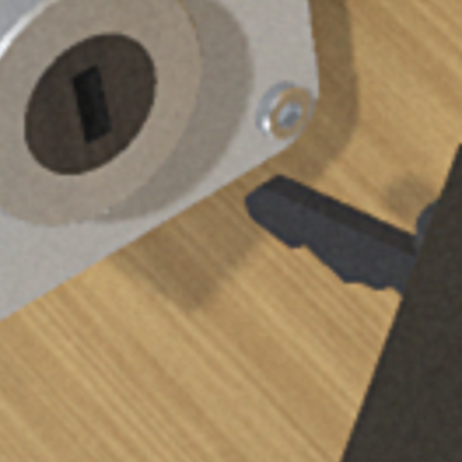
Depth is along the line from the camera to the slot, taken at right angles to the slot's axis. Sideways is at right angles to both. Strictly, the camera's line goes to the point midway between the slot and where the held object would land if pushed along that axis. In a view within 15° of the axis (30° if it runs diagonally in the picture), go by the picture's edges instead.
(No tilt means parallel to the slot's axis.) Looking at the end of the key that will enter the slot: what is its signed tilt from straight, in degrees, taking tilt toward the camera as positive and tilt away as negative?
-10°
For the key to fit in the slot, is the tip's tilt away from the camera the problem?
Yes
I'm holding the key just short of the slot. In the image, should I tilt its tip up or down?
Up
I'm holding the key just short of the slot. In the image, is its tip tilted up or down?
Down
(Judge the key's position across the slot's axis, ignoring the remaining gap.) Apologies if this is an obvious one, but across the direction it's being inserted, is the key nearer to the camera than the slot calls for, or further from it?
further
